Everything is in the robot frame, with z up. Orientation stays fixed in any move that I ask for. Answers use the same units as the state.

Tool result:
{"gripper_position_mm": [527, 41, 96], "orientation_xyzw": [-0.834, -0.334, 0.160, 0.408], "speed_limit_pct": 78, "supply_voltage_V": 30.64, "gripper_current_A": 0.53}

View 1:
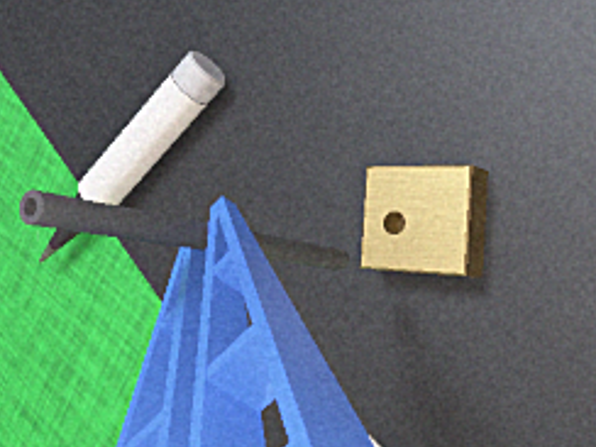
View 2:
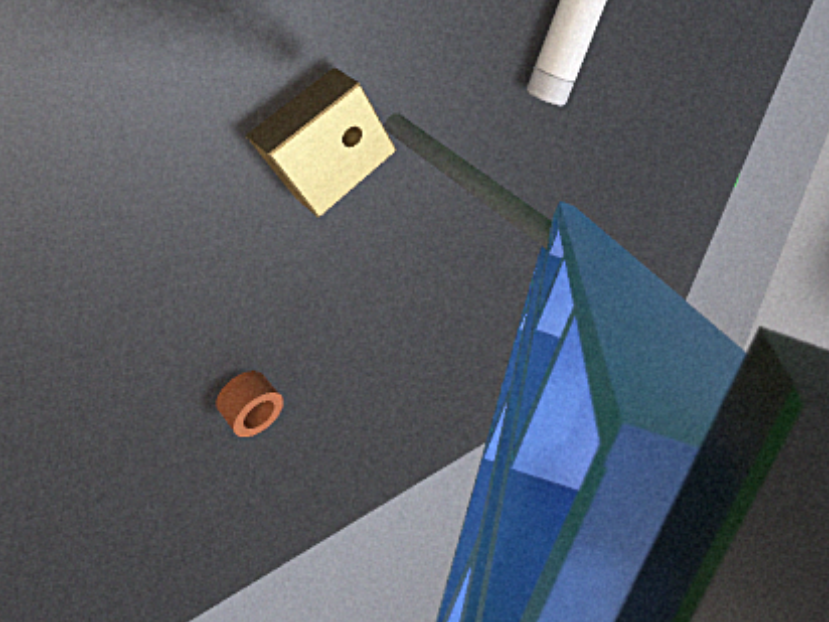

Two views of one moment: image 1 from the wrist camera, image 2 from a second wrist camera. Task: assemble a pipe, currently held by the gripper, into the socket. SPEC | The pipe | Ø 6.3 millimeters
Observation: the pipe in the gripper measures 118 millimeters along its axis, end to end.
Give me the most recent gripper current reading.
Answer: 0.53 A
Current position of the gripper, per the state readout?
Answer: [527, 41, 96]
